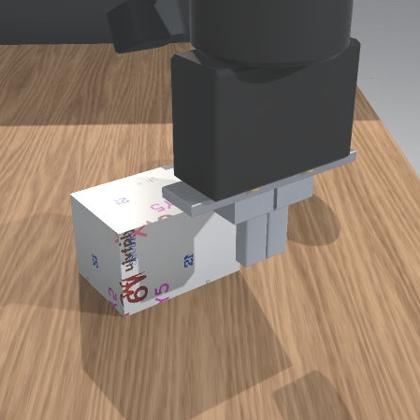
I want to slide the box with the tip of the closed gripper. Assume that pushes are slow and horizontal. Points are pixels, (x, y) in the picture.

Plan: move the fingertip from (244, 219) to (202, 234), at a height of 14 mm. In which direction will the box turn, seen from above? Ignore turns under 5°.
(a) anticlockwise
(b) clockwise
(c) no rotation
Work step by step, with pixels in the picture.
In the picture, it goes mostly left.
The center of mass is at (157, 233). Projected to the push's height, it's at (158, 251).
The push's line passes through the center of mass.
Pushing left, through the center of mass, slides it with almost no turn.
Answer: c
